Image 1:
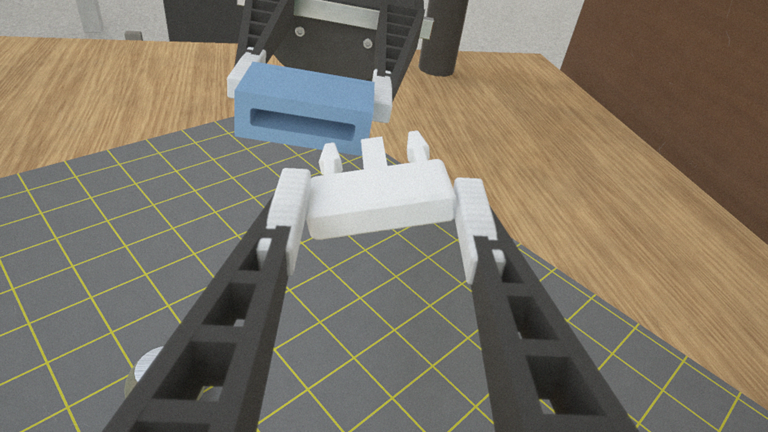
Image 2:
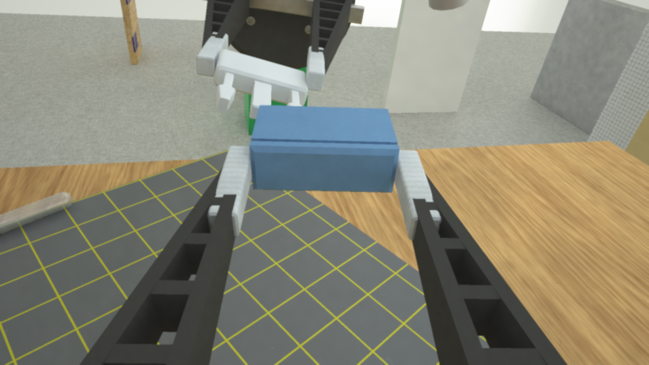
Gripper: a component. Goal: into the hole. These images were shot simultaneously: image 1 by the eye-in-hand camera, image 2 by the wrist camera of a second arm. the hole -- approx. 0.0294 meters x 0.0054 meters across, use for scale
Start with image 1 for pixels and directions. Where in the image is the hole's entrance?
(302, 124)
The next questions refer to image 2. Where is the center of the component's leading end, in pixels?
(259, 114)
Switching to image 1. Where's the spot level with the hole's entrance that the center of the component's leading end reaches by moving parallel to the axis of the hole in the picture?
(373, 134)
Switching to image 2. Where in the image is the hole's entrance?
(323, 127)
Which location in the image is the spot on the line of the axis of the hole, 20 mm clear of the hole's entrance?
(322, 99)
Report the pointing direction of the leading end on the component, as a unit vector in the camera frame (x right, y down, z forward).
[0.09, 0.62, -0.78]
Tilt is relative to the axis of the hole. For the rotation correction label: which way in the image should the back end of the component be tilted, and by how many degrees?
Right, 4.7°
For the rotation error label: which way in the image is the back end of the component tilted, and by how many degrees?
Left, 4.7°
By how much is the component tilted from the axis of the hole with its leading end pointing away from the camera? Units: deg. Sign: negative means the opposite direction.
1.6
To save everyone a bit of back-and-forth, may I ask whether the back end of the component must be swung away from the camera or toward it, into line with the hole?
Away
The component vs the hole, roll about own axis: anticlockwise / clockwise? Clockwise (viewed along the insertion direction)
Anticlockwise
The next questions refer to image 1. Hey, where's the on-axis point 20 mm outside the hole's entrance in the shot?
(292, 161)
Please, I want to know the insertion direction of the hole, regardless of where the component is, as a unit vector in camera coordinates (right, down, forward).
[0.00, -0.60, 0.80]
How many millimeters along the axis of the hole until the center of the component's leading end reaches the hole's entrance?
6 mm
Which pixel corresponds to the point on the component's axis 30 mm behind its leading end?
(380, 206)
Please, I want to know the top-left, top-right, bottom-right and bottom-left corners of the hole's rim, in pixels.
(250, 107), (355, 124), (353, 141), (249, 125)
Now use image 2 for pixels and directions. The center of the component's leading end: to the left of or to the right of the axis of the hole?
Left
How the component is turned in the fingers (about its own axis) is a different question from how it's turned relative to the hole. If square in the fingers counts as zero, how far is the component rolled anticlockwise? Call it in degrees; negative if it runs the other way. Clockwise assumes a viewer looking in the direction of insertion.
10.3
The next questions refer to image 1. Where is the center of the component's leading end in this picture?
(372, 145)
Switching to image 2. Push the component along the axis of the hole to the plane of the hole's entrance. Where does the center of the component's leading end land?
(257, 124)
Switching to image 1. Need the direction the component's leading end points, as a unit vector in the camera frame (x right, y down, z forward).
[-0.08, -0.58, 0.81]
